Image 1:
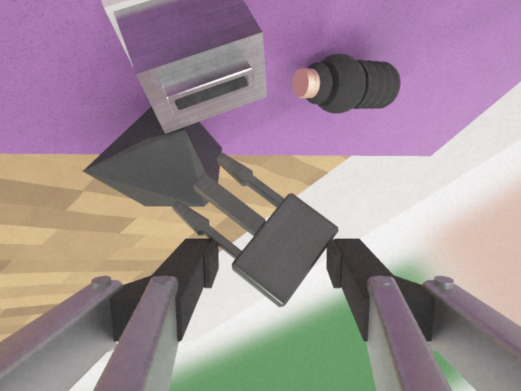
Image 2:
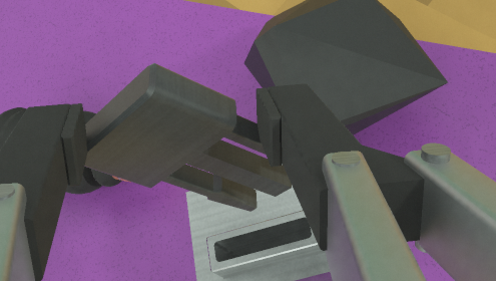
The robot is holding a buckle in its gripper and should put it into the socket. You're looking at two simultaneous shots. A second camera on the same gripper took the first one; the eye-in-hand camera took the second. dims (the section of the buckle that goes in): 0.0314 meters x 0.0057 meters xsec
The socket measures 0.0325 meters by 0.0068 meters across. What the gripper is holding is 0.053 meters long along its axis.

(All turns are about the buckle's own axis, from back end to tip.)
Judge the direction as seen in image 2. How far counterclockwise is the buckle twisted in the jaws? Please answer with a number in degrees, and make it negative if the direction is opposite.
-10
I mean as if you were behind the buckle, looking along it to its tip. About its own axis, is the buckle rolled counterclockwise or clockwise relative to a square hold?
Clockwise
